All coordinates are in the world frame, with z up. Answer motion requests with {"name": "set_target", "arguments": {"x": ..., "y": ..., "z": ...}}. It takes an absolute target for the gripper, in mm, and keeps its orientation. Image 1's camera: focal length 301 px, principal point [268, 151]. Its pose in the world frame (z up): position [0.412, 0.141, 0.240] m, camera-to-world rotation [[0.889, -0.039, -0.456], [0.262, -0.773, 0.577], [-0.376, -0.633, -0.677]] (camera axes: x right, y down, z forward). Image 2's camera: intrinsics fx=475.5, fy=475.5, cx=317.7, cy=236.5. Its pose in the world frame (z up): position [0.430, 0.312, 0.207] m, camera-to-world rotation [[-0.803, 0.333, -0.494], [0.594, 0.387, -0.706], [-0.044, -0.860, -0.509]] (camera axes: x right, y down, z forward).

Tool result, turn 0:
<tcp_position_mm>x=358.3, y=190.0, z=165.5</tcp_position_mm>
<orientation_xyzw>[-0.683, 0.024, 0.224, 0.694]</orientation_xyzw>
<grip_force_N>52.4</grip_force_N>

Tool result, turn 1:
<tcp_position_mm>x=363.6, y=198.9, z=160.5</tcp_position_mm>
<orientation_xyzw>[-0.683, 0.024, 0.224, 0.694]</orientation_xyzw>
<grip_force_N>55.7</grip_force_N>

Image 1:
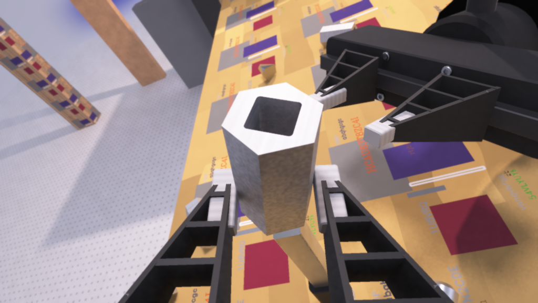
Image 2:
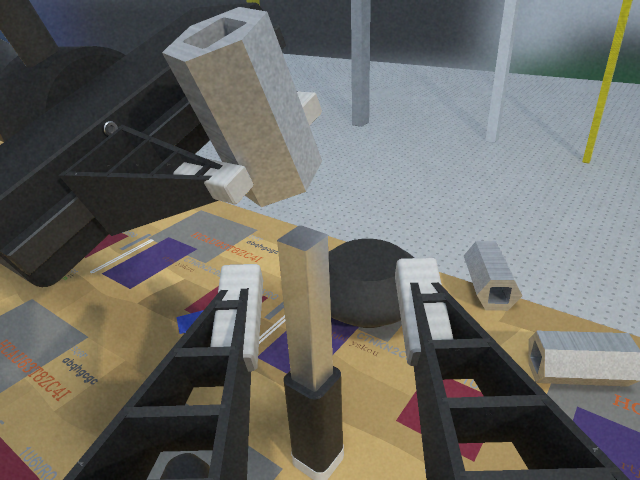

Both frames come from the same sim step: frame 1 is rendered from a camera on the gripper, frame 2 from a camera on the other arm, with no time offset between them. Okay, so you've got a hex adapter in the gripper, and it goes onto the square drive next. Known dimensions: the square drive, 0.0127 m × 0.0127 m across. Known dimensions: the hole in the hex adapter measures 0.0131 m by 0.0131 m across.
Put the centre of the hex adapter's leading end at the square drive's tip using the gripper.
{"name": "set_target", "arguments": {"x": 358.6, "y": 201.4, "z": 137.7}}
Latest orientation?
[-0.683, 0.024, 0.224, 0.694]
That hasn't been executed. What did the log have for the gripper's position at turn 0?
x=358.3, y=190.0, z=165.5
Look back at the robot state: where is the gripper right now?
x=363.6, y=198.9, z=160.5
